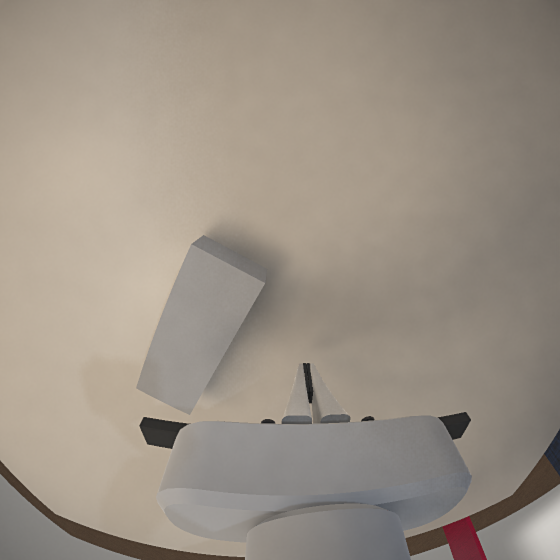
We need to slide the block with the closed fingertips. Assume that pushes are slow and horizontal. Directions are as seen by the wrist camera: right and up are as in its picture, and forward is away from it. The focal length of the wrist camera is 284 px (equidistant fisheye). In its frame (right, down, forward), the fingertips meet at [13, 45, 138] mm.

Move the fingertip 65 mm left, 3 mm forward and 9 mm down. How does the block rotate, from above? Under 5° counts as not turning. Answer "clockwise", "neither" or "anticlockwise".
clockwise

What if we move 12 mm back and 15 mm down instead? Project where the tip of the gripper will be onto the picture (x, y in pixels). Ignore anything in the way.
[307, 406]
